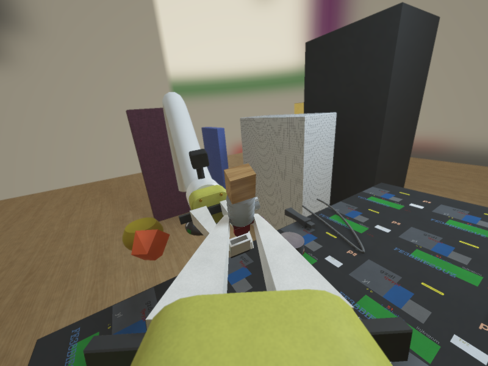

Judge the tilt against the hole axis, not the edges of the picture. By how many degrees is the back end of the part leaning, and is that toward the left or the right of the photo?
2°, toward the left.
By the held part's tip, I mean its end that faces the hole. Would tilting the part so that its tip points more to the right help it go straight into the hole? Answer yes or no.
no
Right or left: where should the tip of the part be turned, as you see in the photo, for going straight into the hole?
left
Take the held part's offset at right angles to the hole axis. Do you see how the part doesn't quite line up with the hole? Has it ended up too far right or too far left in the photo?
It's ended up too far right.
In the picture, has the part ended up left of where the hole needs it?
No
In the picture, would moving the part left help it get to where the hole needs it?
Yes
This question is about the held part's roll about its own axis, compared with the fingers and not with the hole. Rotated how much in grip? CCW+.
+20°
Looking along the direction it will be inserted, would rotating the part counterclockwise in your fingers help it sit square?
No
